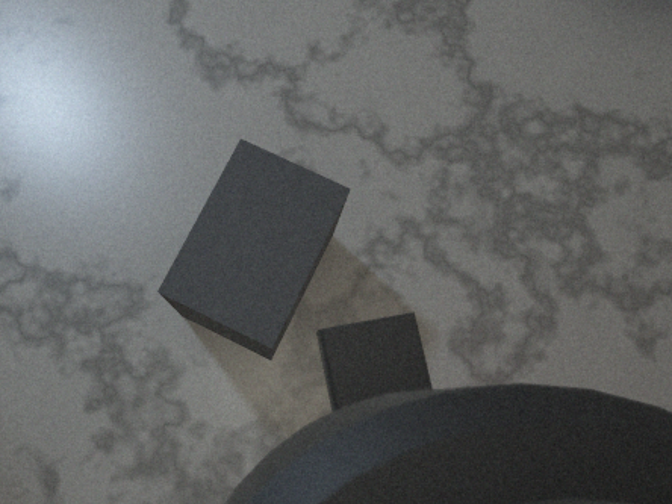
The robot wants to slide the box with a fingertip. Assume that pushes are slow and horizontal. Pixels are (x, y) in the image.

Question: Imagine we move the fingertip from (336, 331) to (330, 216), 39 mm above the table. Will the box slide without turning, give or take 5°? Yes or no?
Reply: No
